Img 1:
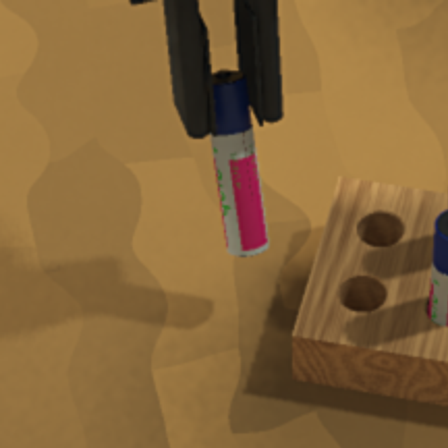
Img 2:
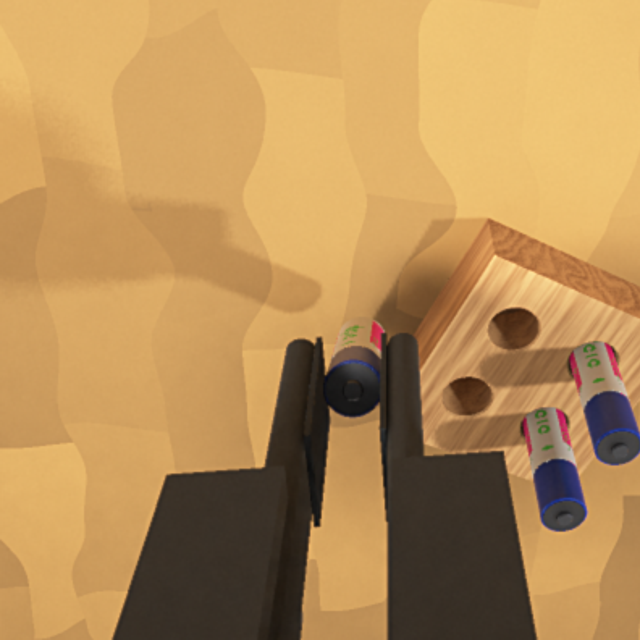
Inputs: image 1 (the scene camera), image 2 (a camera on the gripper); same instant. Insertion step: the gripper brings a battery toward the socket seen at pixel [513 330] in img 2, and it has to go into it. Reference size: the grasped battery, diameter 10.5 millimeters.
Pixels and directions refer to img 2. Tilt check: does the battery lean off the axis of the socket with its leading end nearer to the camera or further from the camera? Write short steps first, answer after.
If it were straight, the battery would be seen about 37° from end-on
It's seen about 12° from end-on
Its tail end leans 37 - 12 = 25° nearer to the camera, so its leading end points further from the camera
=> Further
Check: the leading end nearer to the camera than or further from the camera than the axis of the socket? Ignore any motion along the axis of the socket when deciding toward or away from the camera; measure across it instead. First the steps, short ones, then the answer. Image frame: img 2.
Img 2: leading end at (361, 339), socket at (513, 330)
Img 1: leading end at (248, 249), socket at (380, 228)
Let g be the gap along the axis, d the offset away from img 2's camera, and s the offset to the right in img 2
s ≈ -34.1 mm
In img 2 it looks -4.5 mm out along the axis: 0.6 g + 0.79 d + 0.1 s = -4.5
In img 1 it looks -6.0 mm out along the axis: 0.69 g - 0.67 d + 0.27 s = -6.0
Solving: g = 1.9 mm, d = -2.8 mm
=> Nearer
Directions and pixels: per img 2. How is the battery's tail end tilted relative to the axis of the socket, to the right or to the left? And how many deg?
2° right
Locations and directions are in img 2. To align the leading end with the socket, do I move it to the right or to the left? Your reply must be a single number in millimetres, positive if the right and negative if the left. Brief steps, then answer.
Leading end at (361, 339), socket at (513, 330)
Gap along the axis ≈ 2.2 mm
Pushed straight in, it lands at (362, 334)
Its miss has a component of 151.4 px to the left
Scale that way ≈ 4.44 px/mm
Offset = 151.4 / 4.44 = 34.1 mm
=> 34.1
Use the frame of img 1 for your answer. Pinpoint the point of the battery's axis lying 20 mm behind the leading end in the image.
(237, 172)
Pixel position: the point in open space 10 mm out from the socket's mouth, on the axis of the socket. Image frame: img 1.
(381, 200)
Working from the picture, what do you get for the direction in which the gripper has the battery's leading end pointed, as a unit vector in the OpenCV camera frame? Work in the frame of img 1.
[0.13, 0.84, 0.54]
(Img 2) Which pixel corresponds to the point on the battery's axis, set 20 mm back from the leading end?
(358, 359)
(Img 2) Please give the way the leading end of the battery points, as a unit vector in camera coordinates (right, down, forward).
[-0.12, -0.12, 0.99]
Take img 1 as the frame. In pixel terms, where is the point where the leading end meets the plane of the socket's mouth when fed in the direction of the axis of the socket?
(248, 254)
